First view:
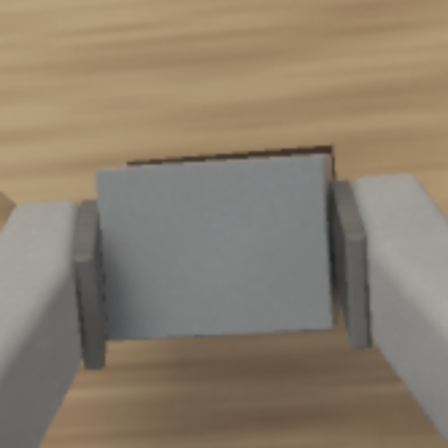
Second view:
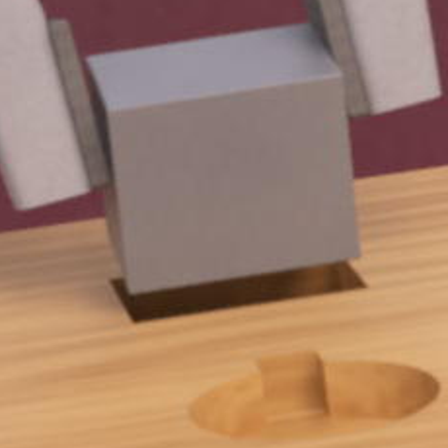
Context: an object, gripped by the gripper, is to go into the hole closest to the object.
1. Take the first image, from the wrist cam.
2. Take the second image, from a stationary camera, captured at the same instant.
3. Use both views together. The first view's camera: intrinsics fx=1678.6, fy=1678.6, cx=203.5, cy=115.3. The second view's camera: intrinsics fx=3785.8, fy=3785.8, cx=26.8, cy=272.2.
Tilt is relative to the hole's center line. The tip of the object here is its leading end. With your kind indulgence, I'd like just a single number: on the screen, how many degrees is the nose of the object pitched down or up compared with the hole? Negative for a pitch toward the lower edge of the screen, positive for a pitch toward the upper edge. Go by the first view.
-6°

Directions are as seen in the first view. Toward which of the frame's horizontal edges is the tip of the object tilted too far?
Toward the bottom edge
